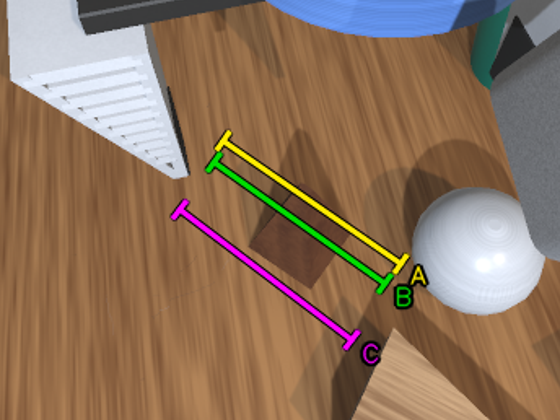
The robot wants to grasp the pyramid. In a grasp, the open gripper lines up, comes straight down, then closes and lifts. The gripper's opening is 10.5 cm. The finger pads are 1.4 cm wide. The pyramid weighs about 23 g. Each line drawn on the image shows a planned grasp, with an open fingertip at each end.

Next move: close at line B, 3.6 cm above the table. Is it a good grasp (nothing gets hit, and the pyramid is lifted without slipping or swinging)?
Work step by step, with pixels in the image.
Open fingertips: (214, 162) and (384, 283)
Way in: clear.
The fingers overlap it by 2.2 cm from their tips.
Width at the pads: 1.9 cm
Once gripped, the pads press on it about 15° from head-on.
Weight: about 23 g
Center of mass: (301, 226), 0.5 cm horizontally from the middle of where it's gripped
The pads can hold that.
Answer: Yes.
